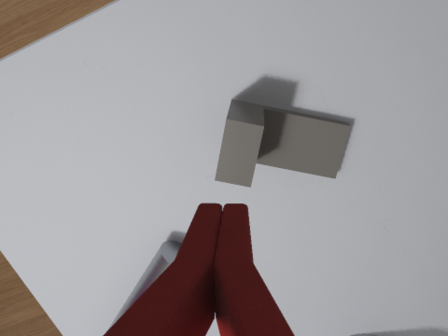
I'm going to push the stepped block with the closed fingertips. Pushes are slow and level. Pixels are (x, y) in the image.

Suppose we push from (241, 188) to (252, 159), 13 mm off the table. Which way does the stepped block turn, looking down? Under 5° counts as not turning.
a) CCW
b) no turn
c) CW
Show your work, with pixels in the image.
In the image, it goes mostly up.
The center of mass is at (261, 141).
The push's line passes through the center of mass.
Pushing up, through the center of mass, slides it with almost no turn.
Answer: b
